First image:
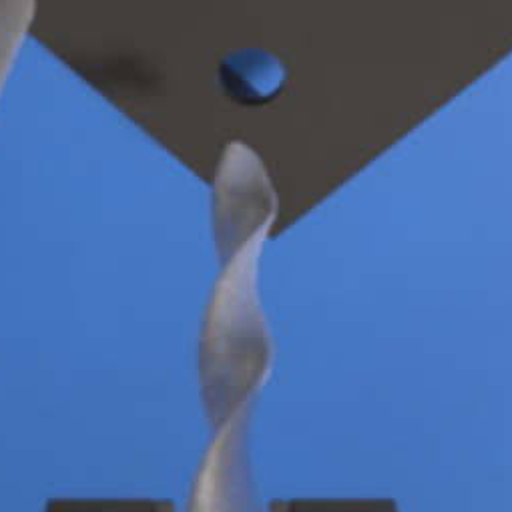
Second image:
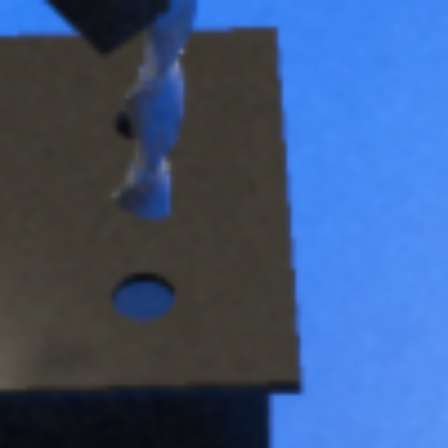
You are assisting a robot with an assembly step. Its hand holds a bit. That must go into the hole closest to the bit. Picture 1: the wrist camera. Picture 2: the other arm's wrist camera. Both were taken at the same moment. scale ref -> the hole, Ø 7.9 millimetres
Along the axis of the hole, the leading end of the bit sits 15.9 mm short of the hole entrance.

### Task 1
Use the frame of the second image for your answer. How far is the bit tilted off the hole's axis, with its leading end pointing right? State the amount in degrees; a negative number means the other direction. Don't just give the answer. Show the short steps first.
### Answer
Leading end at (141, 206)
30 mm back along its center line: (162, 32)
If it were straight, that would be at (130, 9)
The difference has a component of 30.4 px right
At about 9.46 px/mm, that's 30.4 / 9.46 = 3.2 mm
Its rear end leans asin(3.2 / 30) = 6° that way, so its leading end points left
Final answer: -6
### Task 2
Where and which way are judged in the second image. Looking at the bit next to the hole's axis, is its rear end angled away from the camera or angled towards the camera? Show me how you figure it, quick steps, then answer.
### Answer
If it were straight, the bit would be seen about 45° from end-on
It's seen about 38° from end-on
Its rear end leans 45 - 38 = 7° towards the camera, so its leading end points away from the camera
Final answer: towards
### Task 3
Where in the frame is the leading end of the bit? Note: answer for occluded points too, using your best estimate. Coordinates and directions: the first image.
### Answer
(246, 163)
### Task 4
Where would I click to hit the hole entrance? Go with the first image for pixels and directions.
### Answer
(250, 77)
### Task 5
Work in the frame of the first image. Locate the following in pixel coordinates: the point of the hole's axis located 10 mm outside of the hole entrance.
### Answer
(247, 127)
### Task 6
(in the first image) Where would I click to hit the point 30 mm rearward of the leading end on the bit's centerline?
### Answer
(231, 432)
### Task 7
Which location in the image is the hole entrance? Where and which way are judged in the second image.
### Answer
(143, 295)
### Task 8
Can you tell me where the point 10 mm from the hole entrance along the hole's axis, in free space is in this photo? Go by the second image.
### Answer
(140, 240)
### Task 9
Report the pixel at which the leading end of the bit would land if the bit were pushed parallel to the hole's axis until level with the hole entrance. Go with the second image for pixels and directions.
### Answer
(146, 297)
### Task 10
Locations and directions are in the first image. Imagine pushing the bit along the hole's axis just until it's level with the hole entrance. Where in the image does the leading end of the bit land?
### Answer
(251, 81)
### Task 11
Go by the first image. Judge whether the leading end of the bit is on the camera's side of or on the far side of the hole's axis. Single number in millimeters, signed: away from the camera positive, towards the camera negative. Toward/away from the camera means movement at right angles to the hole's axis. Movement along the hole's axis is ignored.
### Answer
0.4
